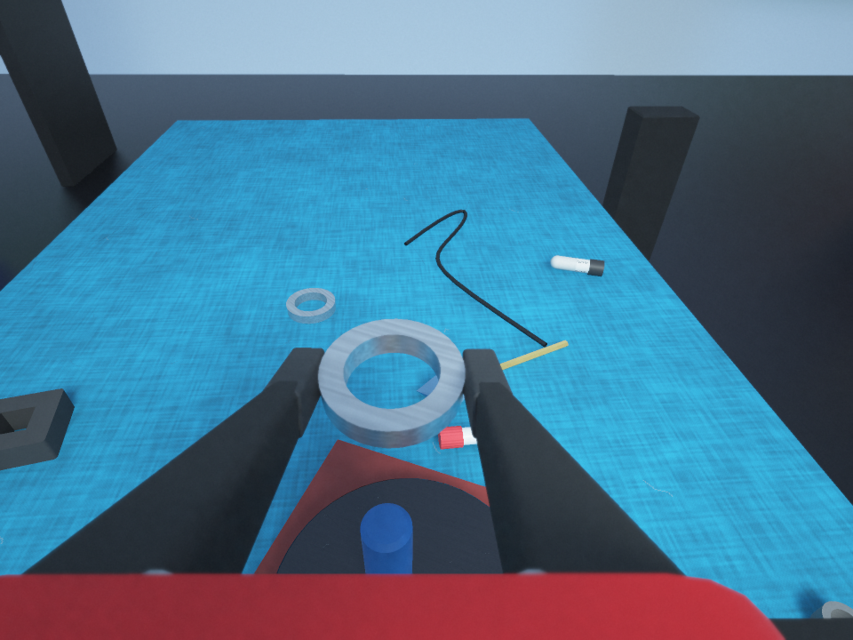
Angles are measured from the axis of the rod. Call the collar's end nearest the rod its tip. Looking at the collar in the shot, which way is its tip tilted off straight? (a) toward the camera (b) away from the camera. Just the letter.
b
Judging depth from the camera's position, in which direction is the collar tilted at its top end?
Toward the camera's position
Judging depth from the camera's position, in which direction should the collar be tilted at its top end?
Away from the camera's position
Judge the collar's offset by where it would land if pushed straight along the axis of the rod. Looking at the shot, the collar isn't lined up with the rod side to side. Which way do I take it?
Left
